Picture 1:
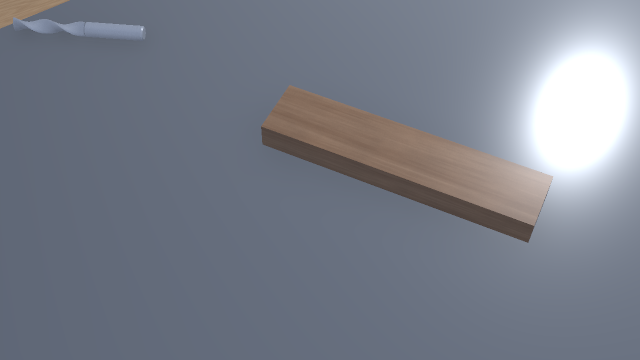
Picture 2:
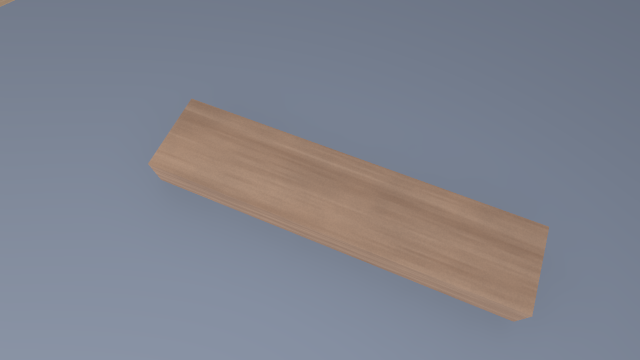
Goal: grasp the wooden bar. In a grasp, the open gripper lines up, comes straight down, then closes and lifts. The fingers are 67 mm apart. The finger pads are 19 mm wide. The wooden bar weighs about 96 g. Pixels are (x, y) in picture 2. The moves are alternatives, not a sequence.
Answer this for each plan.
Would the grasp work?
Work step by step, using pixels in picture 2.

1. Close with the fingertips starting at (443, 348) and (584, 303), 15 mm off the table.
Way in: clear.
The fingers overlap it by 4 mm from their tips.
They meet a corner or a slope.
That's too steep for friction to hold.
Answer: No

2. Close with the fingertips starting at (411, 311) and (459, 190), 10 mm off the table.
Way in: clear.
The fingers overlap it by 9 mm from their tips.
Width at the pads: 43 mm
Once gripped, the pads press on it head-on.
Weight: about 96 g
Center of mass: (340, 201), 52 mm horizontally from the middle of where it's gripped
The pads can hold that.
Answer: Yes

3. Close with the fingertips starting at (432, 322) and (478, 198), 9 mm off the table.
Way in: clear.
The fingers overlap it by 10 mm from their tips.
Width at the pads: 43 mm
Once gripped, the pads press on it head-on.
Weight: about 96 g
Center of mass: (340, 201), 63 mm horizontally from the middle of where it's gripped
The pads can hold that.
Answer: Yes
